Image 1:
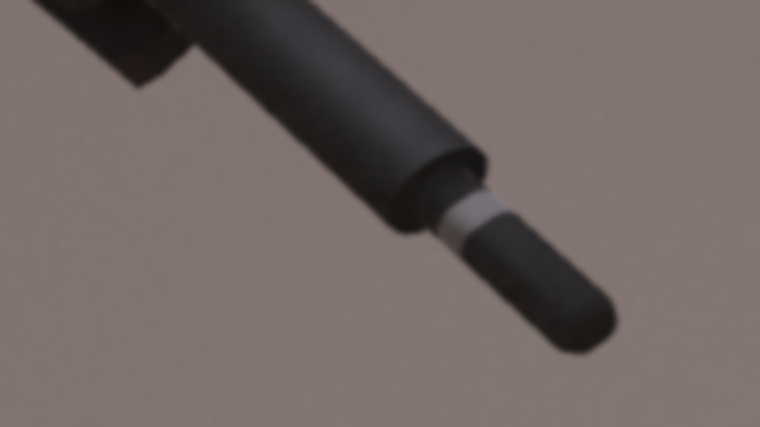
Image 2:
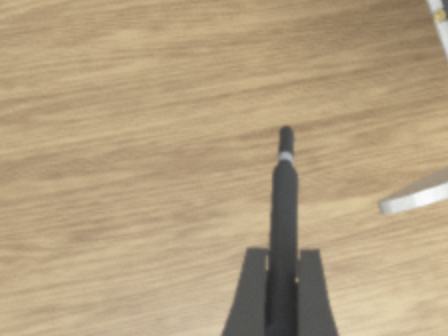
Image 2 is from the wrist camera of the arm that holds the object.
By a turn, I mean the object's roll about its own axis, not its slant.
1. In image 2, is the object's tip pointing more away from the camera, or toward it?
away
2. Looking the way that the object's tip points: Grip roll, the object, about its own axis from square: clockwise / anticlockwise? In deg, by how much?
15 deg anticlockwise
